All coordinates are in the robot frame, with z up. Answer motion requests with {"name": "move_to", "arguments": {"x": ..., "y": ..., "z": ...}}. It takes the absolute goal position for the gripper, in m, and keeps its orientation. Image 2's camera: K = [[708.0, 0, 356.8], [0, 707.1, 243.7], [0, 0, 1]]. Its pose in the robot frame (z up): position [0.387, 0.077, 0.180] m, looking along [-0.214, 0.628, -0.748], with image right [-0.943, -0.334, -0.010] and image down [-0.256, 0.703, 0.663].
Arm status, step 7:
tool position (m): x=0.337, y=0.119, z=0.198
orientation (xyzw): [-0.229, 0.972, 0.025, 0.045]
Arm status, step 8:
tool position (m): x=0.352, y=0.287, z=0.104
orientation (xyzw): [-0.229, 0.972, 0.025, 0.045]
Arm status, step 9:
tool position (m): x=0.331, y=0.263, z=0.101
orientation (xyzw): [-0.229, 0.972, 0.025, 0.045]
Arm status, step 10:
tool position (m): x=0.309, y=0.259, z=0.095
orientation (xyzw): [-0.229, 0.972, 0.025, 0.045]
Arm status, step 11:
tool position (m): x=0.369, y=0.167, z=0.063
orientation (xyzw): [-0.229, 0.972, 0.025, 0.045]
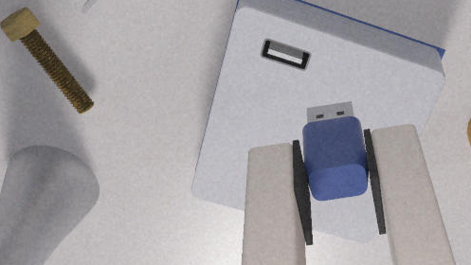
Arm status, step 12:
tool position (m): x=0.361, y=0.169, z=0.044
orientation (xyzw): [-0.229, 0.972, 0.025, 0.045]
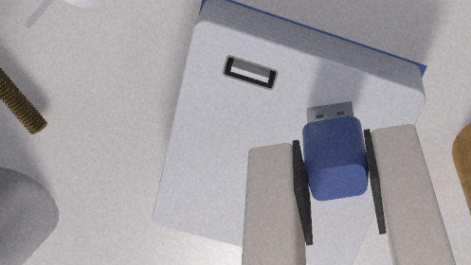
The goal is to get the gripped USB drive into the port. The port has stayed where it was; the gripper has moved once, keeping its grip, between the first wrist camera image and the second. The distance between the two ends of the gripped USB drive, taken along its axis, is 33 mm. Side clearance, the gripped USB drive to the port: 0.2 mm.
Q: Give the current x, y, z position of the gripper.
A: x=0.361, y=0.169, z=0.044
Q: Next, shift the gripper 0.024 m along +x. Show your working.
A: Now at x=0.361, y=0.169, z=0.044
Move by x=0.024, y=0.000, z=0.000
x: 0.361 + 0.024 = 0.385
y: 0.169 + 0.000 = 0.169
z: 0.044 + 0.000 = 0.044
Answer: {"name": "move_to", "arguments": {"x": 0.385, "y": 0.169, "z": 0.044}}
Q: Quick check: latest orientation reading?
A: [-0.229, 0.972, 0.025, 0.045]
